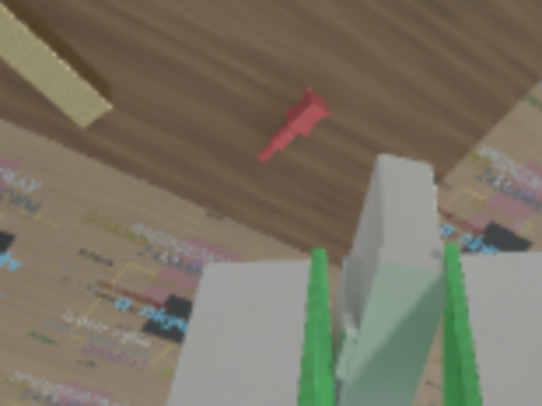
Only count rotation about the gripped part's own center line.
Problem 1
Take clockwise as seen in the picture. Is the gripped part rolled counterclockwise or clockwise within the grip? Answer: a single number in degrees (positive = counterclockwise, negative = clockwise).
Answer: -16

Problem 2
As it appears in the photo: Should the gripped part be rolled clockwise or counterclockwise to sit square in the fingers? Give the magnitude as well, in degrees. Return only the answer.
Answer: Counterclockwise, 16 deg
